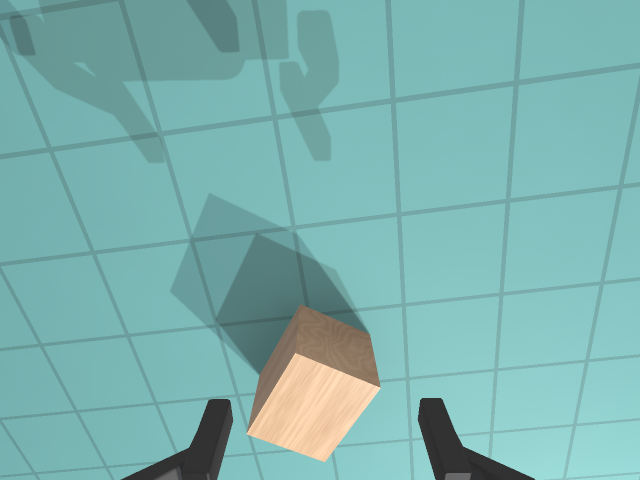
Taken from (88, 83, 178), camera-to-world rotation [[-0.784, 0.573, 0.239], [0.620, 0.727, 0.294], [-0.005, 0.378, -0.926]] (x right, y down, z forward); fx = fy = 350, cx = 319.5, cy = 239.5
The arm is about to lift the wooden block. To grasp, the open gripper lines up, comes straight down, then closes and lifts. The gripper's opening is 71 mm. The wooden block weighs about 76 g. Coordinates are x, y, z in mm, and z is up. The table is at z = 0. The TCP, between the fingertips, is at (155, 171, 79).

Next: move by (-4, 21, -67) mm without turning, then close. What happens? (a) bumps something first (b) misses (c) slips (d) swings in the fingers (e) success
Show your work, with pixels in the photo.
Open fingertips: (290, 331) and (414, 330)
Their height above the table: 12 mm
Way in: a finger hits the wooden block at (279, 378).
Answer: a

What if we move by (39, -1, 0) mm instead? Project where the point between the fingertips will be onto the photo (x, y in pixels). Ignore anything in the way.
(247, 452)

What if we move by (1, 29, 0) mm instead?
(367, 452)

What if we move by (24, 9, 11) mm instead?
(289, 477)

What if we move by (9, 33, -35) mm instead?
(349, 398)
